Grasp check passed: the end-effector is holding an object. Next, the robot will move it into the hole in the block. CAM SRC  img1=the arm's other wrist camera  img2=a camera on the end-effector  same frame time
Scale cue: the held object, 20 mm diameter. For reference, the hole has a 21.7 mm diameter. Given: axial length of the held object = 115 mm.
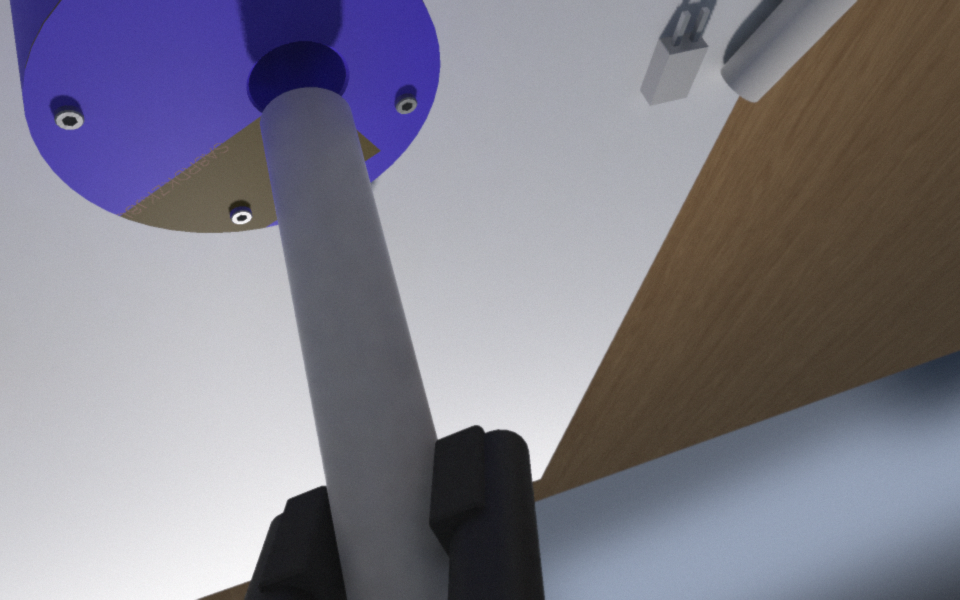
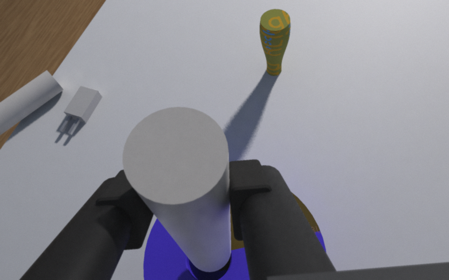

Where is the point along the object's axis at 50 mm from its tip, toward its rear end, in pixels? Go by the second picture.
[201, 226]
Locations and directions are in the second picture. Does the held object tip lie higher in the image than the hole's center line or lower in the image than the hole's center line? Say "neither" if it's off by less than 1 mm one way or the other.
higher
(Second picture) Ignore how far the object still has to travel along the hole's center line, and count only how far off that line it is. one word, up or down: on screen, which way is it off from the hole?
up
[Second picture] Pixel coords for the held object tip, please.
[209, 249]
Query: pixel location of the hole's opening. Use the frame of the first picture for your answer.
[299, 82]
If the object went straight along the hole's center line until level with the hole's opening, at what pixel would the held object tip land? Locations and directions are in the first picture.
[297, 93]
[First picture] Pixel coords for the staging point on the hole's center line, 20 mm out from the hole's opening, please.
[322, 149]
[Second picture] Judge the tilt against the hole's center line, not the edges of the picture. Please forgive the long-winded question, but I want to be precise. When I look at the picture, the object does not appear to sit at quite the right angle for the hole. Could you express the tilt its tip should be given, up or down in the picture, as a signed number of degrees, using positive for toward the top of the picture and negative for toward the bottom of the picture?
-2°
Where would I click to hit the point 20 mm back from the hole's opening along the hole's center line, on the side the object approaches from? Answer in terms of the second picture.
[202, 250]
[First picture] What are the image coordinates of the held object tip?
[306, 118]
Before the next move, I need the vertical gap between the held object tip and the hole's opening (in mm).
7.9 mm
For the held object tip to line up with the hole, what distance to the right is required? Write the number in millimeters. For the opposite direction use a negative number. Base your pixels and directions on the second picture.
-1.8
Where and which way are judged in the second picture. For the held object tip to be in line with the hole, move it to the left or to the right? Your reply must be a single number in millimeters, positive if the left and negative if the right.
1.8
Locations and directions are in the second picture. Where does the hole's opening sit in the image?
[208, 258]
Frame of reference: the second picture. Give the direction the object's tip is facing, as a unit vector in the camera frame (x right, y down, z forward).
[0.03, 0.43, 0.90]
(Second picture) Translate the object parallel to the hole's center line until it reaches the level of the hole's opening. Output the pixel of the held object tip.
[212, 252]
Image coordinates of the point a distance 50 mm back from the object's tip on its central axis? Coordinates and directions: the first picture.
[349, 311]
